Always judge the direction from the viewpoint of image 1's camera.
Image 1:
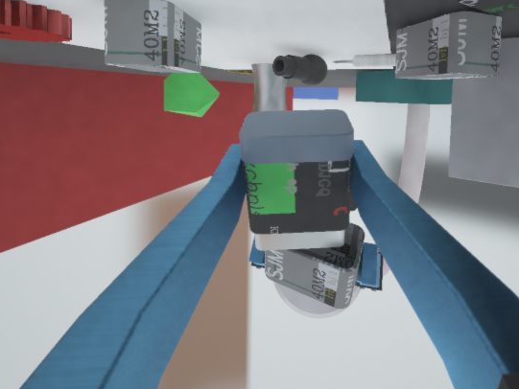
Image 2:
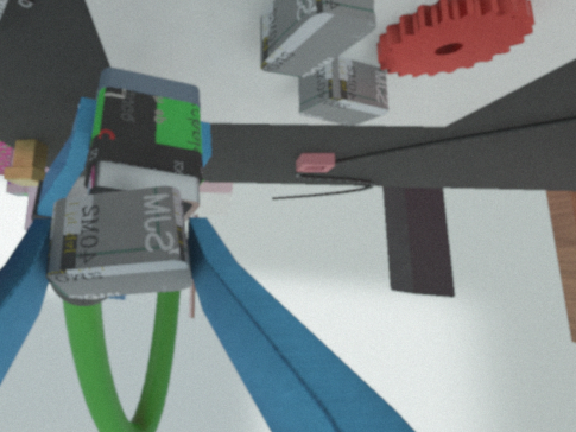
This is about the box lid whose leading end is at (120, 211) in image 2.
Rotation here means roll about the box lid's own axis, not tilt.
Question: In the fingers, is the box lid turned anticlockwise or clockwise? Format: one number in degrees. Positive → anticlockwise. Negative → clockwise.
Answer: -12
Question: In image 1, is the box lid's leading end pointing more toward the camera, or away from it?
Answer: toward
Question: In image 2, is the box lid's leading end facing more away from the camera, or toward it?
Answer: away
